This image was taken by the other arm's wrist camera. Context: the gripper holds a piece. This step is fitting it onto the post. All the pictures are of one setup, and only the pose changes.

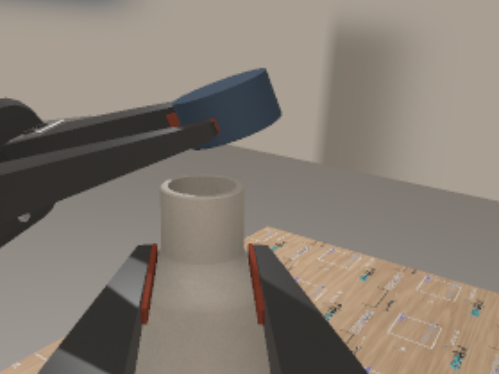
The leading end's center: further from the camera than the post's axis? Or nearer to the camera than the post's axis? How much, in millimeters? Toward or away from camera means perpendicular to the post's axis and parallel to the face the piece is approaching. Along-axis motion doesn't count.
Further, 5.7 mm

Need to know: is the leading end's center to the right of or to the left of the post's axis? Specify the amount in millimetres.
Right, 9.4 mm

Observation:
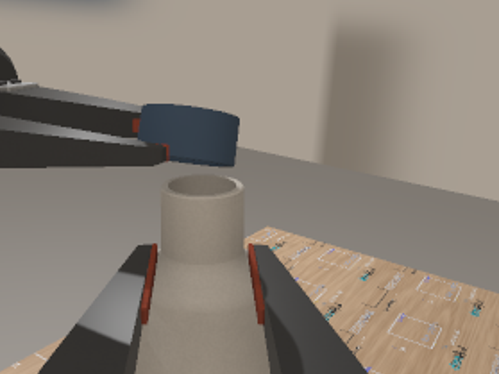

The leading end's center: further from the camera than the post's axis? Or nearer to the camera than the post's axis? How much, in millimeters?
Further, 2.4 mm

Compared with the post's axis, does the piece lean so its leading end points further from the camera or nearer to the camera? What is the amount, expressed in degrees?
Nearer, 17 deg

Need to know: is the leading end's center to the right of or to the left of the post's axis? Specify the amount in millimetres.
Left, 4.9 mm

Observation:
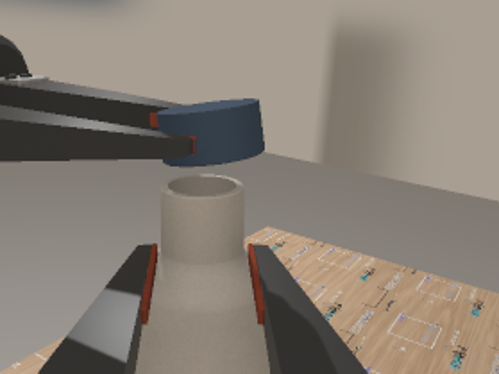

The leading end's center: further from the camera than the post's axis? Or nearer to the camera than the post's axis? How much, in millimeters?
Nearer, 1.6 mm

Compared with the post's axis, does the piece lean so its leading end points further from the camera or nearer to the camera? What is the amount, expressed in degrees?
Nearer, 3 deg

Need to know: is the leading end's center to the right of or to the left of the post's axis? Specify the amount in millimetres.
Right, 3.3 mm

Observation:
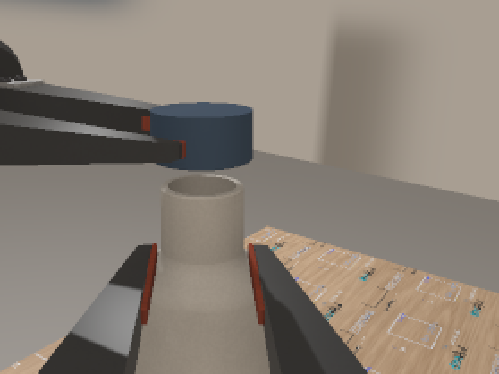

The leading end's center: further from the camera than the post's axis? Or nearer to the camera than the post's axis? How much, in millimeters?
0.0 mm

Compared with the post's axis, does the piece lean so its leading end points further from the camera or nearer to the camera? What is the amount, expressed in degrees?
0 deg

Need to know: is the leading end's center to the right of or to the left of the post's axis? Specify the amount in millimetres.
0.0 mm

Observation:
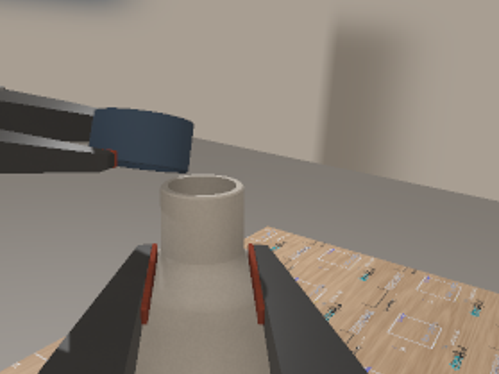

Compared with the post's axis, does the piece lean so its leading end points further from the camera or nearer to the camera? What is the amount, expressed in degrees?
Nearer, 18 deg

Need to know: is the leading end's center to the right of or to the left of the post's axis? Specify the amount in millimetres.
Left, 17.9 mm

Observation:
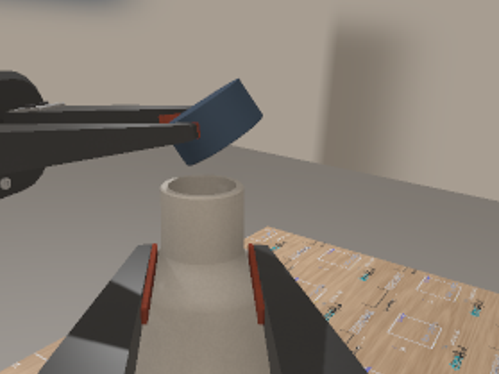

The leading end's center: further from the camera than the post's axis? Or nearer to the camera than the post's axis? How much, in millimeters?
Further, 17.6 mm

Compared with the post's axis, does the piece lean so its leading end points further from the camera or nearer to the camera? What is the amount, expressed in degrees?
Nearer, 3 deg

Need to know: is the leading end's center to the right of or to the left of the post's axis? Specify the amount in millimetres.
Right, 6.8 mm

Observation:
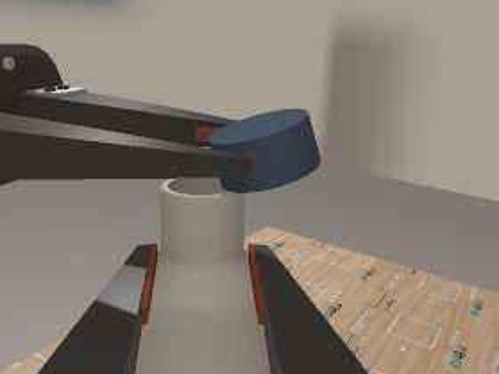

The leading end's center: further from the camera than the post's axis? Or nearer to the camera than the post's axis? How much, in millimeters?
Nearer, 0.3 mm

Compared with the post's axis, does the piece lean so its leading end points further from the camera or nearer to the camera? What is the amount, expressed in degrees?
Further, 2 deg

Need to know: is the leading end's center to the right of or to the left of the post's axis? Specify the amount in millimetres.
Right, 19.1 mm

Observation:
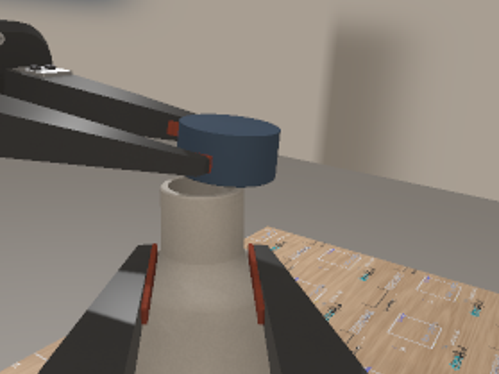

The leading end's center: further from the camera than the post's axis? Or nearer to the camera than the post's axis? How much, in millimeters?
Further, 2.2 mm

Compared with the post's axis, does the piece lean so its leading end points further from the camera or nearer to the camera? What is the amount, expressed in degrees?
Further, 2 deg

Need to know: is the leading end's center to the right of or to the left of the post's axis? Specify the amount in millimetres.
Right, 6.5 mm
